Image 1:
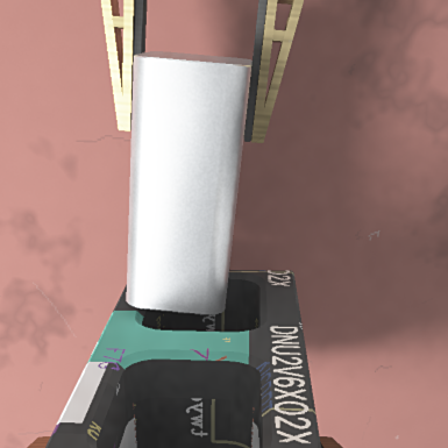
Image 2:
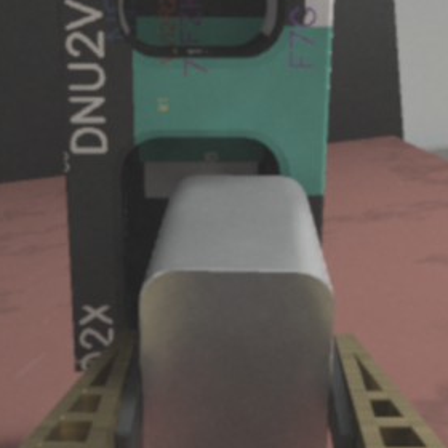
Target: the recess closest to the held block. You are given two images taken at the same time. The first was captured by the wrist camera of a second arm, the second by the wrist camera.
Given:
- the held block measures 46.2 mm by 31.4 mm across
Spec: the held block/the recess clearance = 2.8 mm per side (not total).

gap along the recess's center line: 1.8 mm
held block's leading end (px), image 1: (180, 287)
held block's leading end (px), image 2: (237, 271)
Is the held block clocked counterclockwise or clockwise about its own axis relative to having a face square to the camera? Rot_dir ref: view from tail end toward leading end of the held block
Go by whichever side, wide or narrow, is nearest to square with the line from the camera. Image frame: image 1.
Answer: clockwise
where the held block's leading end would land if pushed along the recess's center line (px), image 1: (180, 292)
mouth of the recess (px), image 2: (201, 248)
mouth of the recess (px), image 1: (204, 298)
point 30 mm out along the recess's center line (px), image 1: (204, 205)
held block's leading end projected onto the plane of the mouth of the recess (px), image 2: (236, 269)
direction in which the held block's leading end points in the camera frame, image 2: [0.02, -0.34, 0.94]
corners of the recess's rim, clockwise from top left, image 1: (158, 272), (259, 274), (261, 330), (137, 327)
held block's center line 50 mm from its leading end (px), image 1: (192, 127)
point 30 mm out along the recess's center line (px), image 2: (207, 290)
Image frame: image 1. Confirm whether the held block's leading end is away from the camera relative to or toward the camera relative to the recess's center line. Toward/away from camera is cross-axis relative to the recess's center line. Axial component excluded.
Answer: away
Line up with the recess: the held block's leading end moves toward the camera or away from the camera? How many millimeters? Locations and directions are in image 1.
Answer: toward, 5.9 mm
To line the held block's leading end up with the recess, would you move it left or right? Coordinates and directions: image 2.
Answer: left
